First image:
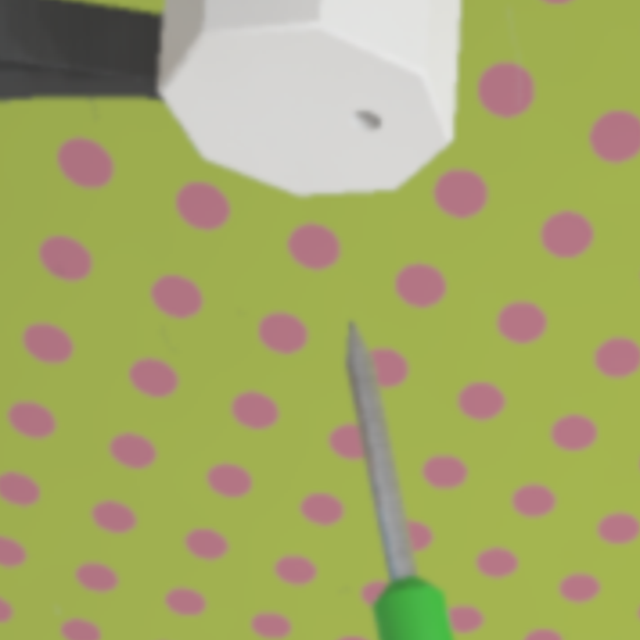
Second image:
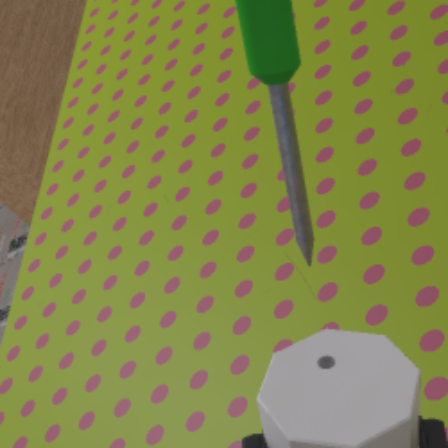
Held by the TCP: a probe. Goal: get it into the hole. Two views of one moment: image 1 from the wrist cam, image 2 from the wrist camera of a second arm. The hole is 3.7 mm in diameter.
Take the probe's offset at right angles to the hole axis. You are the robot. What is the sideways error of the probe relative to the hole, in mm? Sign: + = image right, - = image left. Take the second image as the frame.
-1.2 mm
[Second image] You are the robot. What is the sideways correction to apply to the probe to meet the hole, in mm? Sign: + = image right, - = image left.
+1.2 mm
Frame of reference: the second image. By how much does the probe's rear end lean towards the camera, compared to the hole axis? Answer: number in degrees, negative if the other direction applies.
-14
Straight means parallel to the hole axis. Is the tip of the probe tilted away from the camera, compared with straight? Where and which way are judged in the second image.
No
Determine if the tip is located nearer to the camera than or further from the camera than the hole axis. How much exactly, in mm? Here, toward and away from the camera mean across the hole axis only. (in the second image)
0.3 mm nearer
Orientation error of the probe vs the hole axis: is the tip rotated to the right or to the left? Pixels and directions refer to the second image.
Right
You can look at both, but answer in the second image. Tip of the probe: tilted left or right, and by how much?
Right by 4°
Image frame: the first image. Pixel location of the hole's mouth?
[365, 120]
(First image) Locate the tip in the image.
[351, 321]
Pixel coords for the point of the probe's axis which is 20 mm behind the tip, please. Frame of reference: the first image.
[387, 497]
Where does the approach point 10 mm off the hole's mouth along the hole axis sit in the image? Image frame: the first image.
[359, 206]
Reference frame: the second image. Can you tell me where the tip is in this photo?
[309, 265]
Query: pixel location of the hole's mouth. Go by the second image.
[326, 362]
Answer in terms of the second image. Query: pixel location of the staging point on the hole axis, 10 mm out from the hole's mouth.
[322, 324]
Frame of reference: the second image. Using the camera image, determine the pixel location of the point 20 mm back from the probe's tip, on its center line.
[289, 147]
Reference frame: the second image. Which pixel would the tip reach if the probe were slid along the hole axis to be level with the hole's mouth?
[320, 363]
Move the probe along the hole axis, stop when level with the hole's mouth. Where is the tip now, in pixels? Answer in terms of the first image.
[364, 114]
